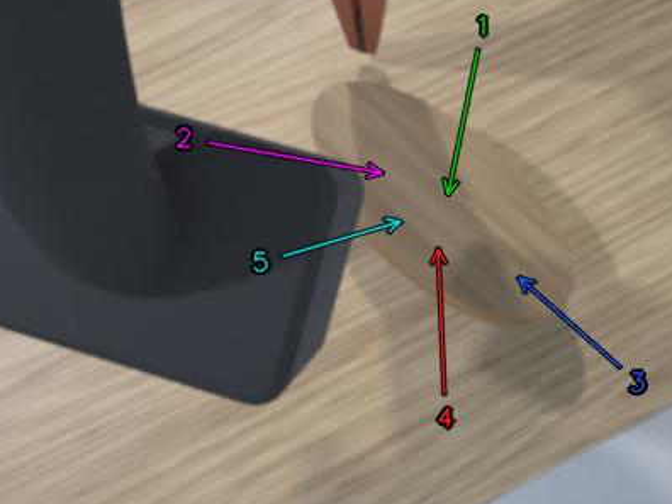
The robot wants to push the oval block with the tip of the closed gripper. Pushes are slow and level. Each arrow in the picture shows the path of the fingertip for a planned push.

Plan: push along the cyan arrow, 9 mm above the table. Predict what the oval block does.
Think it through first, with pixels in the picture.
The push goes from [282, 256] to [399, 221].
In the picture, it goes mostly right.
The center of mass is at [437, 206].
The push's line passes through the center of mass.
Pushing right, through the center of mass, slides it with almost no turn.
Answer: It slides along with almost no turn.
